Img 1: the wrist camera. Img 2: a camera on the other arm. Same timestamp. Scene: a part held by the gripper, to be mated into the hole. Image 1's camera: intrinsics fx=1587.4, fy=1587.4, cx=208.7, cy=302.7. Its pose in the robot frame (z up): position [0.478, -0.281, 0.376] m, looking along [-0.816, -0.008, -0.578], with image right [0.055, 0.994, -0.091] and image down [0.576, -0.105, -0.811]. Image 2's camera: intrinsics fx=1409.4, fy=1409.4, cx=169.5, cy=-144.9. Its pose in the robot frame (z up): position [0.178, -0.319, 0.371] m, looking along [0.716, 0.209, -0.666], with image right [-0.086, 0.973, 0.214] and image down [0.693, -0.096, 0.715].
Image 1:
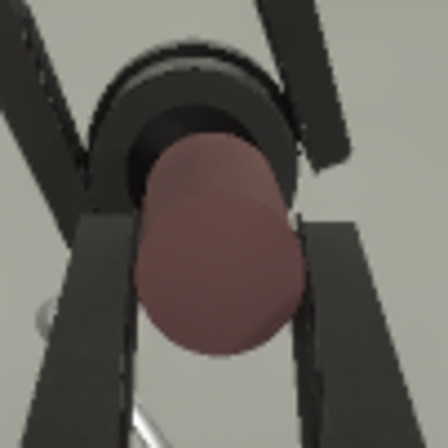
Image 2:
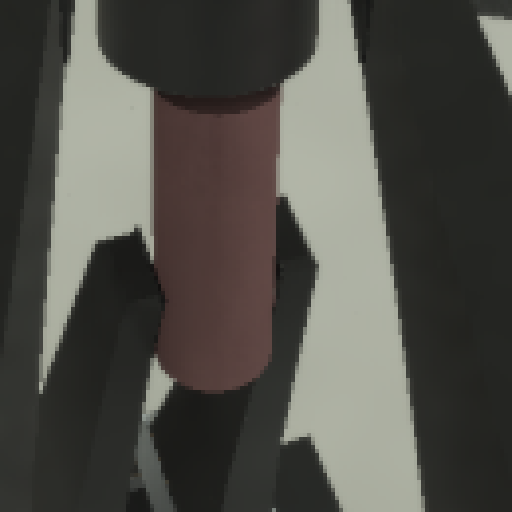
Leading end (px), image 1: (211, 198)
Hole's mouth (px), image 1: (194, 173)
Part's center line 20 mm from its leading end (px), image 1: (215, 229)
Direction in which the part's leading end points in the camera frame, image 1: [-0.02, -0.23, 0.97]
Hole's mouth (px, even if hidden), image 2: (207, 36)
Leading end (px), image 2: (216, 77)
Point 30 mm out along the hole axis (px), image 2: (204, 241)
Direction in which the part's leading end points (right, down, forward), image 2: [0.00, -0.91, -0.42]
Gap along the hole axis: 7.3 mm
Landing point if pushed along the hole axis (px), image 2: (217, 25)
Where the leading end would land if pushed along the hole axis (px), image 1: (210, 188)
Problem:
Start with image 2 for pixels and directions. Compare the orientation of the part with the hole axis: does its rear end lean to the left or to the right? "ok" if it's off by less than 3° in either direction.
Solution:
ok
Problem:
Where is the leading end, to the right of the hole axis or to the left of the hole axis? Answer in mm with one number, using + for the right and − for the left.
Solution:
1.2
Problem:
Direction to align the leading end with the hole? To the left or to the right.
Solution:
Left
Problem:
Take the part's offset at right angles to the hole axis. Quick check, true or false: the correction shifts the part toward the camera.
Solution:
True
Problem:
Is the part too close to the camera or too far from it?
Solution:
Too far
